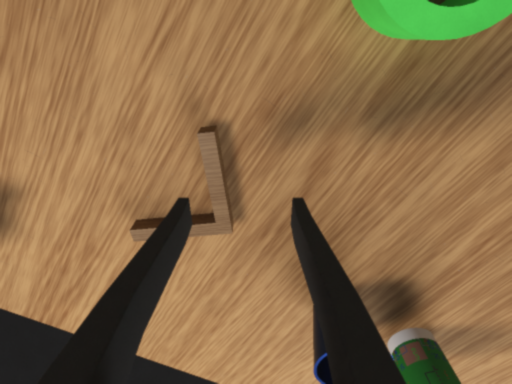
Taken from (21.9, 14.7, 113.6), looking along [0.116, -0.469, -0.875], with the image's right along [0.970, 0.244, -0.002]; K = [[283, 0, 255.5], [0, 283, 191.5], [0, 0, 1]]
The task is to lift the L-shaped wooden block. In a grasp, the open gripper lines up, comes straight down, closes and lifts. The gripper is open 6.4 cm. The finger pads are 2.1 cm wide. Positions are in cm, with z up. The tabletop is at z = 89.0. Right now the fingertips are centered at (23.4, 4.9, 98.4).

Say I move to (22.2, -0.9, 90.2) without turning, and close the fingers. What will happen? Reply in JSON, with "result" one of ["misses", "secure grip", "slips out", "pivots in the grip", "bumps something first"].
{"result": "secure grip"}

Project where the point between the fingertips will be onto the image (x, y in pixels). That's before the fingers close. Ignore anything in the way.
(220, 211)
